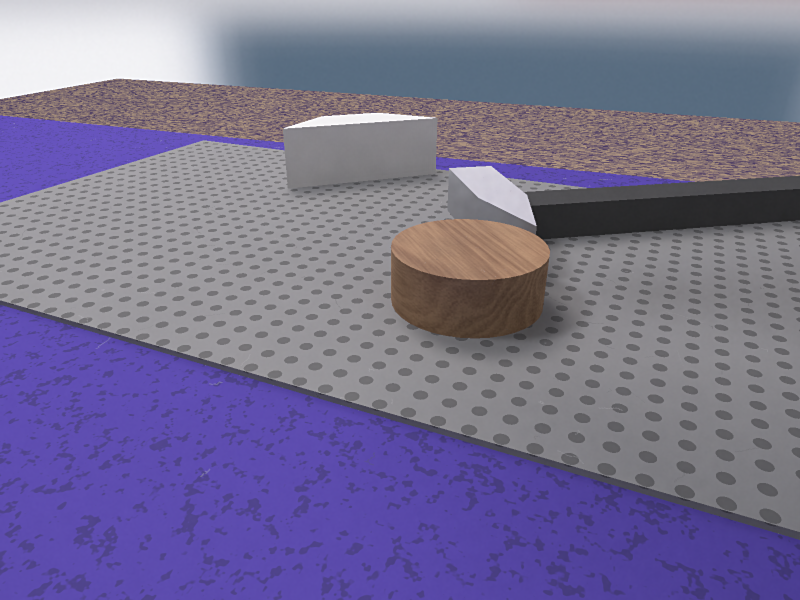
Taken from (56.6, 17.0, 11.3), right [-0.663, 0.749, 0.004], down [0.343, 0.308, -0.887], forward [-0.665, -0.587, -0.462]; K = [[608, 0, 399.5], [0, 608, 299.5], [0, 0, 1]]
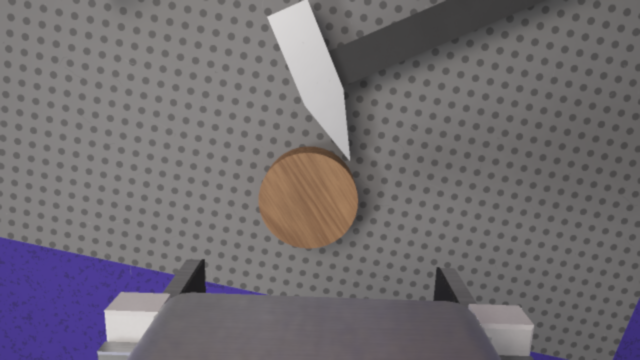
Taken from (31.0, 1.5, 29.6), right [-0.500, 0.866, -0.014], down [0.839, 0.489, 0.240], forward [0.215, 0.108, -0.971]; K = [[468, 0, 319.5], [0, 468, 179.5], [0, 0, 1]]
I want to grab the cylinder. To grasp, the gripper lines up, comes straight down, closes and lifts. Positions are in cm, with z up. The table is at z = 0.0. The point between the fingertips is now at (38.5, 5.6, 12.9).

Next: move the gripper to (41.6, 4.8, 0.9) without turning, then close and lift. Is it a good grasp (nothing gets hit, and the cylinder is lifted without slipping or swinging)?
No

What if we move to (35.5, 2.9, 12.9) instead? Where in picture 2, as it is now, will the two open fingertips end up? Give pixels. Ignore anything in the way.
(178, 189) and (418, 197)

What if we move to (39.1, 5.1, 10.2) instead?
(205, 263) and (403, 270)

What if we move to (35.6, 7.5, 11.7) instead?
(286, 238) and (505, 245)

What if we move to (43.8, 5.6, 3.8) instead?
(204, 286) and (351, 291)

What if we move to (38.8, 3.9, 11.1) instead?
(177, 253) and (386, 260)

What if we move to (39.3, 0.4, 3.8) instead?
(158, 181) and (313, 186)

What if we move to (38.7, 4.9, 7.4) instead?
(219, 231) and (395, 237)
